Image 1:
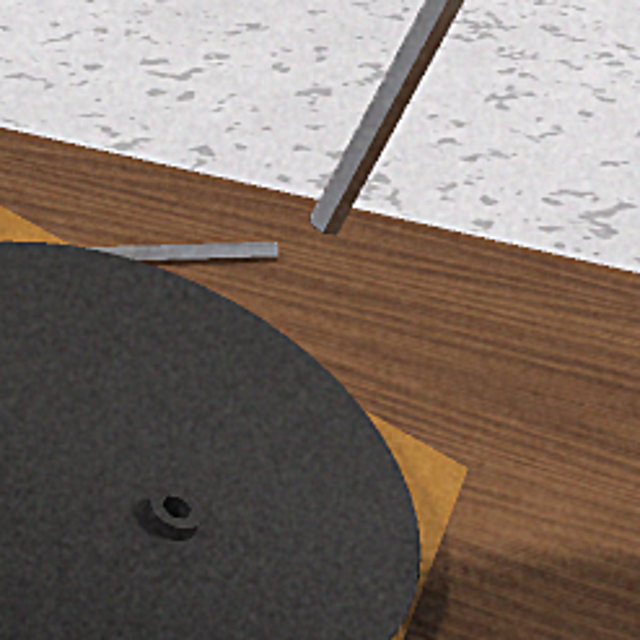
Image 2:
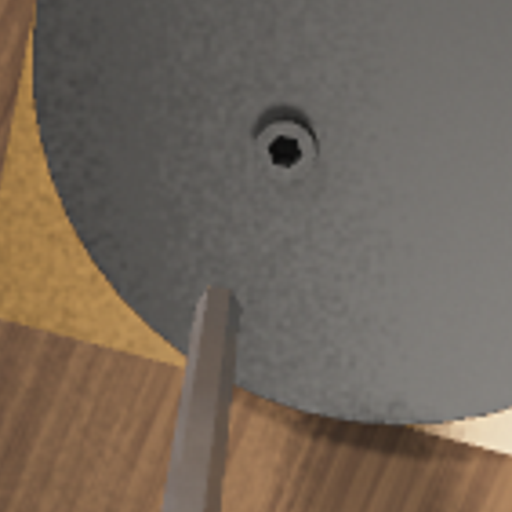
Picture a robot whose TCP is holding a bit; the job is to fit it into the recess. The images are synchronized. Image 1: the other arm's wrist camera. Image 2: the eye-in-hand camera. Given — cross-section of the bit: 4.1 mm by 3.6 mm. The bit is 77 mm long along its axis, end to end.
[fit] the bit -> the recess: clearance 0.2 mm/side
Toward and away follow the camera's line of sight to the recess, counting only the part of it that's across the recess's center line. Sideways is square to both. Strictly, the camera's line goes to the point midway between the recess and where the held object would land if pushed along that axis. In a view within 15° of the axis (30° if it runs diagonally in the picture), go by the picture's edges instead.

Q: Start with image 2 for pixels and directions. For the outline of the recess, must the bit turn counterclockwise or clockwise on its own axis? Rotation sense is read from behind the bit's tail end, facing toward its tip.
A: clockwise
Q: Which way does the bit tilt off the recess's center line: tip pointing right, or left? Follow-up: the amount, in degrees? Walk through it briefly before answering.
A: Tip at [218, 304]
30 mm back along its center line: [195, 479]
If it were straight, that would be at [149, 465]
The difference has a component of 47.8 px right
At about 13.77 px/mm, that's 47.8 / 13.77 = 3.5 mm
Its tail end leans asin(3.5 / 30) = 7° that way, so its tip points left
Final answer: left, 7°
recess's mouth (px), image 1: [176, 507]
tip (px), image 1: [322, 227]
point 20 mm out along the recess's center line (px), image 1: [231, 401]
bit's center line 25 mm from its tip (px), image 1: [423, 39]
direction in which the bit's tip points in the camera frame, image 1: [-0.39, 0.78, 0.48]
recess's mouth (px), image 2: [284, 151]
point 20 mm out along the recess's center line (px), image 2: [262, 203]
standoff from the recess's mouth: 48.5 mm
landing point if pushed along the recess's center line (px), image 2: [284, 152]
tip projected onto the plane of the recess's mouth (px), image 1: [177, 507]
